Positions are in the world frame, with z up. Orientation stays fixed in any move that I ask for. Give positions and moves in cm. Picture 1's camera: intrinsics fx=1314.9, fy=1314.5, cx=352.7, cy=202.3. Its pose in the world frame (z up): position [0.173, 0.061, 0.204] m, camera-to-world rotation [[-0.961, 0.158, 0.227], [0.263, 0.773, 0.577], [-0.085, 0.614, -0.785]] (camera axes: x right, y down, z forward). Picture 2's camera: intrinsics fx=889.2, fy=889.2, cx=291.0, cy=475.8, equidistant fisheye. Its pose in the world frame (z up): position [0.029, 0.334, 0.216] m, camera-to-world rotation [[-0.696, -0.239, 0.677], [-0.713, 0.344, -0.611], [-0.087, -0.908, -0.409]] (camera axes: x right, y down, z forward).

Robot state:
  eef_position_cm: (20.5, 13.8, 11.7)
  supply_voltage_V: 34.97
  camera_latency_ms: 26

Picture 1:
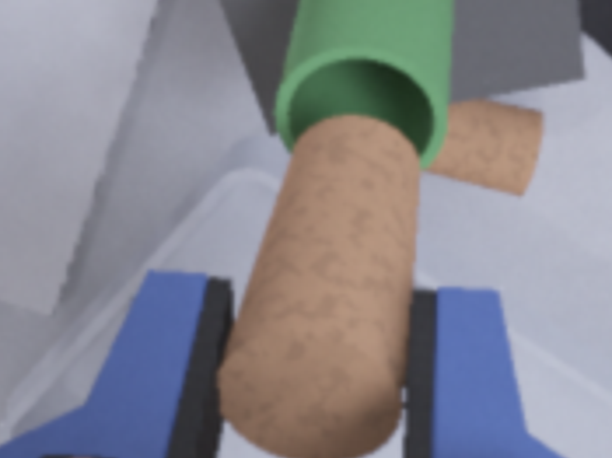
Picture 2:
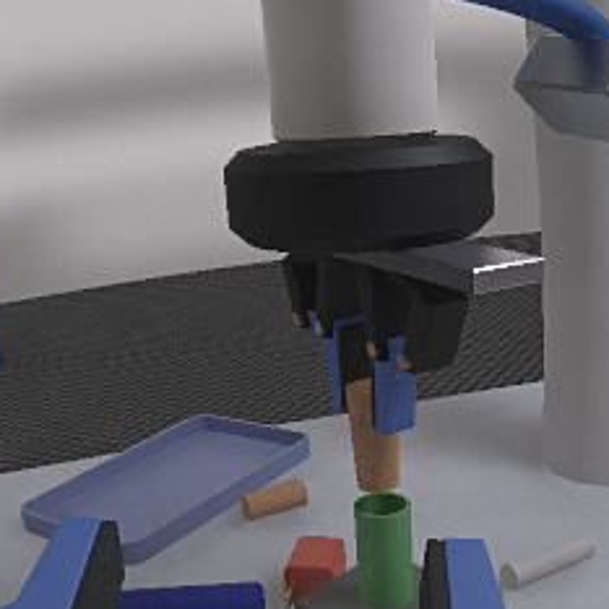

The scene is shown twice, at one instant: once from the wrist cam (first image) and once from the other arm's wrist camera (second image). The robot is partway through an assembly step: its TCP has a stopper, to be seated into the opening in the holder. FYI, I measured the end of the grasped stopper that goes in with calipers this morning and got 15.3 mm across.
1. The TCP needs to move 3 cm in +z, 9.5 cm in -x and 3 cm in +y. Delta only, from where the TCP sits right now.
(-9.5, 3.0, 3.0)

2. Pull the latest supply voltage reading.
34.97 V
